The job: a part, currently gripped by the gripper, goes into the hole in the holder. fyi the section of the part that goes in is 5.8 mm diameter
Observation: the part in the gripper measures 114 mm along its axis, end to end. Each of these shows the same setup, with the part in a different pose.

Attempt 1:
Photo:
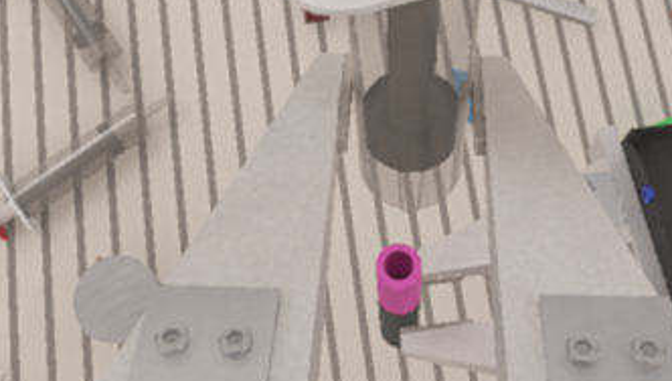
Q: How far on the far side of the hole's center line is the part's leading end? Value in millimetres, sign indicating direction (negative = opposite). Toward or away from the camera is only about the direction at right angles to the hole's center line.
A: 2.7
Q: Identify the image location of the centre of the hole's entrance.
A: (398, 265)
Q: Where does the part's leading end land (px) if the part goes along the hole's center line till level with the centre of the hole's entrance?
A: (409, 255)
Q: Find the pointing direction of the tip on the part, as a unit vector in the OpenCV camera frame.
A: [0.01, 0.61, 0.79]

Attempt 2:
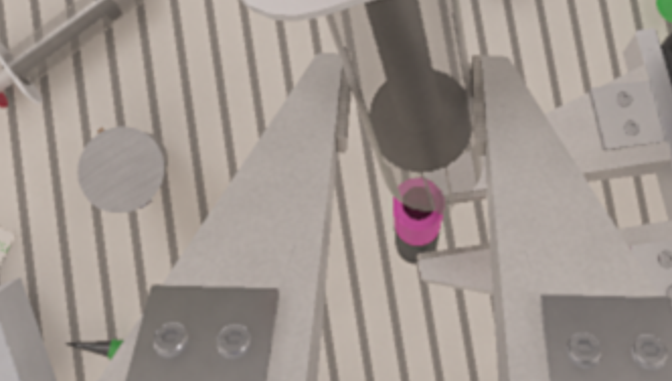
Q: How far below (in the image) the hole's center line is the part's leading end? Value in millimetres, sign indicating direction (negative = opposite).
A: 0.7
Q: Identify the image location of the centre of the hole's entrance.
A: (418, 203)
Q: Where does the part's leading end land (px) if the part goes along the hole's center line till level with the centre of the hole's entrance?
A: (442, 206)
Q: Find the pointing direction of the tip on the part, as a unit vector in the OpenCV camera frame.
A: [0.15, 0.61, 0.78]
